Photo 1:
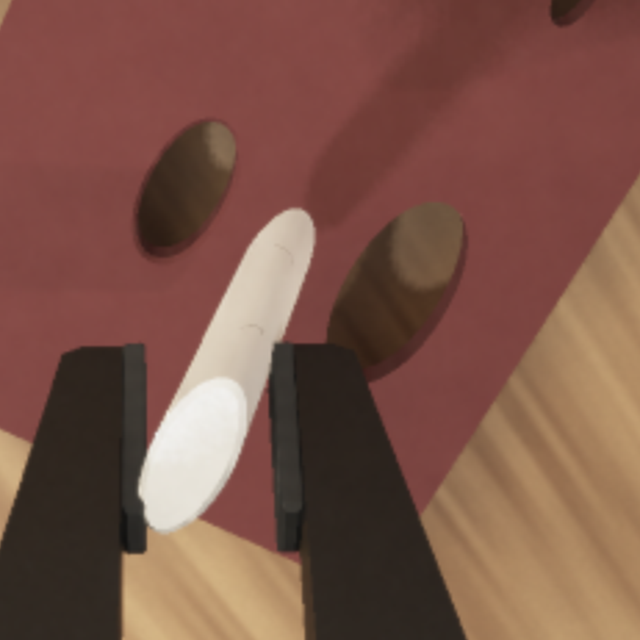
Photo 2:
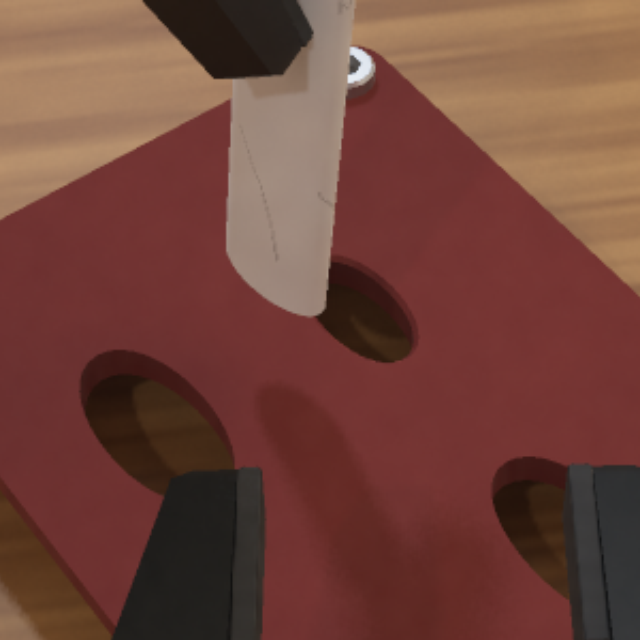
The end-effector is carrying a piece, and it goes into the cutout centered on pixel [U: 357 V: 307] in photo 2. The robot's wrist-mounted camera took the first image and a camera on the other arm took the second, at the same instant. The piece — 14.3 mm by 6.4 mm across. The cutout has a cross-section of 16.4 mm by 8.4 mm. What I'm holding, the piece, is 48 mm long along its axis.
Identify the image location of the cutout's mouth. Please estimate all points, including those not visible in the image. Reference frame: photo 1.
[186, 192]
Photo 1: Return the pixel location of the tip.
[272, 269]
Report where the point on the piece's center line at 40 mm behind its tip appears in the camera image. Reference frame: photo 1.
[208, 418]
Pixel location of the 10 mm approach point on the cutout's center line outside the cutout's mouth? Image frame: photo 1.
[185, 222]
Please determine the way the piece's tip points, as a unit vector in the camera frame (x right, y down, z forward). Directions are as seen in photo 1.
[0.18, -0.38, 0.91]
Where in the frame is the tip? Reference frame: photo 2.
[274, 277]
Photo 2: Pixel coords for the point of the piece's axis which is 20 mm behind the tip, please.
[286, 112]
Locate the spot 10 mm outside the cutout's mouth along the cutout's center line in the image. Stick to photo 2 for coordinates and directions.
[354, 244]
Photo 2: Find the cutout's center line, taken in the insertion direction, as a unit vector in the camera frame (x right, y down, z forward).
[0.02, 0.54, 0.84]
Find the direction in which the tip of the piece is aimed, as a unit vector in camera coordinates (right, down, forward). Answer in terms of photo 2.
[-0.09, 0.64, 0.76]
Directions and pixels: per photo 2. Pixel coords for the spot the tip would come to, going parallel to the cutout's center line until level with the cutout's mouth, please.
[282, 351]
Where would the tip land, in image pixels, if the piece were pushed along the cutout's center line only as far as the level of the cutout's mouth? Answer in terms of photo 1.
[267, 232]
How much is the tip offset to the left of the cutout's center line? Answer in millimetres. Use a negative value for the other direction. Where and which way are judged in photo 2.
8.3
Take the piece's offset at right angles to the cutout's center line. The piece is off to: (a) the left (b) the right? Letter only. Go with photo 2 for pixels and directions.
a
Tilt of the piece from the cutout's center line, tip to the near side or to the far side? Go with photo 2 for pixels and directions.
near side
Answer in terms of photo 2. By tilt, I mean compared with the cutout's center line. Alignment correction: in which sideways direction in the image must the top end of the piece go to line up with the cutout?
Left
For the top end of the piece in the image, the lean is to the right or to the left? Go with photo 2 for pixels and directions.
right
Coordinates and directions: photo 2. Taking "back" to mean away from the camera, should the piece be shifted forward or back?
back
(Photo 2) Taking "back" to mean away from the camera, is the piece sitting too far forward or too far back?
too far forward
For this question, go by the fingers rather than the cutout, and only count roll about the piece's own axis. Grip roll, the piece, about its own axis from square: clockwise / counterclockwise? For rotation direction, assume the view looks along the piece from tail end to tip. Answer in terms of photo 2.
clockwise
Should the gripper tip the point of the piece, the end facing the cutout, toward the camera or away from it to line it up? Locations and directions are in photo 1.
Toward the camera
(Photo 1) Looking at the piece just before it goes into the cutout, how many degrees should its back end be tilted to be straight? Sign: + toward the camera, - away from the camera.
-3°
